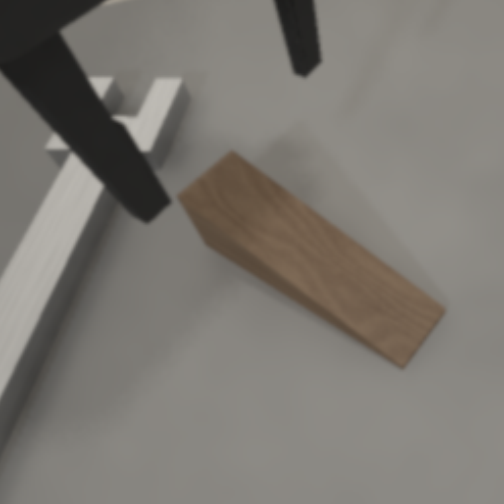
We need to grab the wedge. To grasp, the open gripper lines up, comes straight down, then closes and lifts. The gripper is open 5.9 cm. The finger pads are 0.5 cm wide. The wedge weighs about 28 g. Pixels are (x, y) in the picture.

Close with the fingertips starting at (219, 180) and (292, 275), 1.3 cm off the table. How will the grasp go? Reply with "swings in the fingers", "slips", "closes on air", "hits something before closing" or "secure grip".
hits something before closing
